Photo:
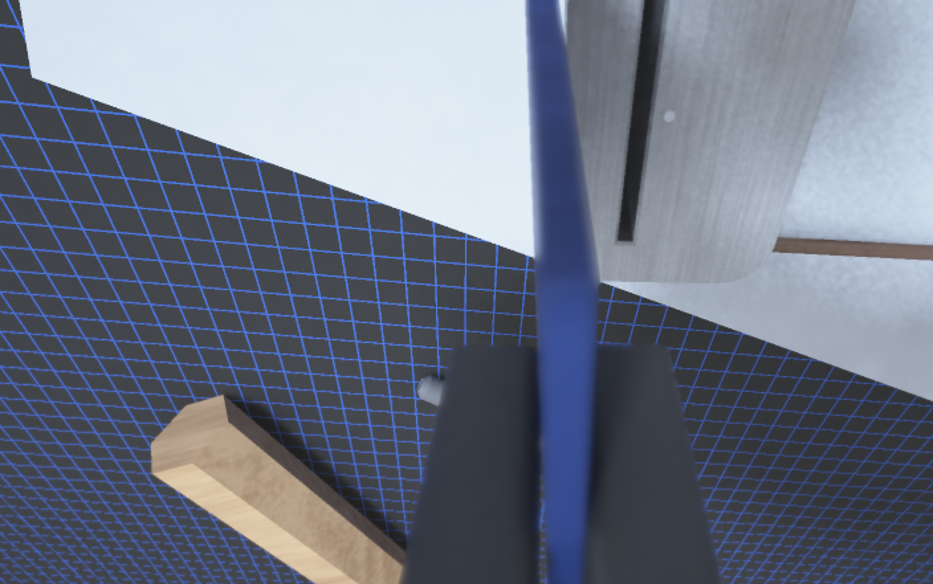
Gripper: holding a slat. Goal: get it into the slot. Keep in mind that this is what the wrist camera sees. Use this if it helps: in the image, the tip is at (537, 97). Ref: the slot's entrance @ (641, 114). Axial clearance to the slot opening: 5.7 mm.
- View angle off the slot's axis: 26°
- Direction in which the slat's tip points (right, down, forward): [-0.04, -0.74, 0.67]
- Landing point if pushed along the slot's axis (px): (538, 83)
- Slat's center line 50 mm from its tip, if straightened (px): (527, 286)

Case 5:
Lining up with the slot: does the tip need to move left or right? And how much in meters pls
Right, 0.0179 m

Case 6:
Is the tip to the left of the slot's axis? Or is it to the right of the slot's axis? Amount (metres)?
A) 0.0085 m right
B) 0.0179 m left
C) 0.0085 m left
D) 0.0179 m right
B

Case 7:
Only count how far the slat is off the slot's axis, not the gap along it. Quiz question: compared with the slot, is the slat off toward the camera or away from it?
Toward it

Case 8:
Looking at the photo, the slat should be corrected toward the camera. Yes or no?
No

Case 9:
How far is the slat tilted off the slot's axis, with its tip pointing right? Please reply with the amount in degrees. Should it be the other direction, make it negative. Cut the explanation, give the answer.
-3

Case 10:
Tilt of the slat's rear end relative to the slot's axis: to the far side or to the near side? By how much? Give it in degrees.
Near side, 1°

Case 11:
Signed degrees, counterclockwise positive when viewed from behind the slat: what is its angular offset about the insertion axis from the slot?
+2
